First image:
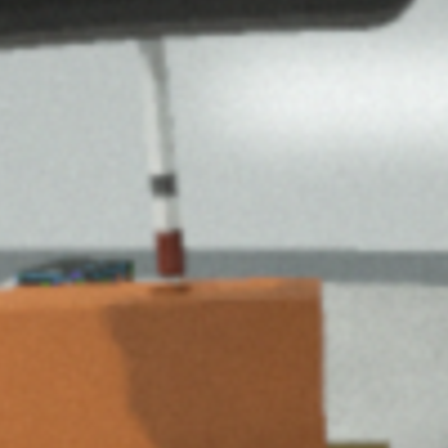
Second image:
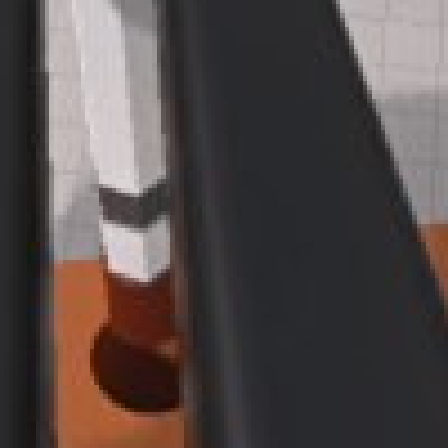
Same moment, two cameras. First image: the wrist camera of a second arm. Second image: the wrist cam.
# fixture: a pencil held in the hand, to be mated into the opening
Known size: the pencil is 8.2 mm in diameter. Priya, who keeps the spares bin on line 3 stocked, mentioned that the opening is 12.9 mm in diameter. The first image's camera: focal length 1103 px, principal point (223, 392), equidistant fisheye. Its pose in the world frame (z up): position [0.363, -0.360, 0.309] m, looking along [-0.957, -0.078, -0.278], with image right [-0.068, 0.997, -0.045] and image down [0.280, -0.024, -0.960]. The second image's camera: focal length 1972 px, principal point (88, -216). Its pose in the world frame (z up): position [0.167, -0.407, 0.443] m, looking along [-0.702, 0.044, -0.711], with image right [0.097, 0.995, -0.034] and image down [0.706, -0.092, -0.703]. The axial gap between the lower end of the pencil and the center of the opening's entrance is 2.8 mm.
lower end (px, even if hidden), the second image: (147, 316)
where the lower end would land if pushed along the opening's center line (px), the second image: (148, 330)
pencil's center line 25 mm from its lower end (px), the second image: (134, 184)
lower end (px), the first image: (172, 277)
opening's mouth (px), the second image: (150, 357)
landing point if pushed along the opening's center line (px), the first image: (173, 287)
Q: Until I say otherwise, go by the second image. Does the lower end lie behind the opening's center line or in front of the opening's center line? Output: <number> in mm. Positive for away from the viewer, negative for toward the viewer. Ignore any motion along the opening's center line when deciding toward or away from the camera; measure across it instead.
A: 3
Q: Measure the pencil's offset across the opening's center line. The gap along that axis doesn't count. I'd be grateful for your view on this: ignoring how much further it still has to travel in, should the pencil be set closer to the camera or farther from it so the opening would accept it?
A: closer
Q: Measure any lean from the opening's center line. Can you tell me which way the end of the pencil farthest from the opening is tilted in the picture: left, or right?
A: Left
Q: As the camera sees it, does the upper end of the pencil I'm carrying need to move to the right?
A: Yes
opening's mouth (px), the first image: (171, 289)
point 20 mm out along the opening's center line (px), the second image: (148, 256)
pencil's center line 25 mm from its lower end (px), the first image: (164, 188)
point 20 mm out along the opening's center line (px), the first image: (167, 217)
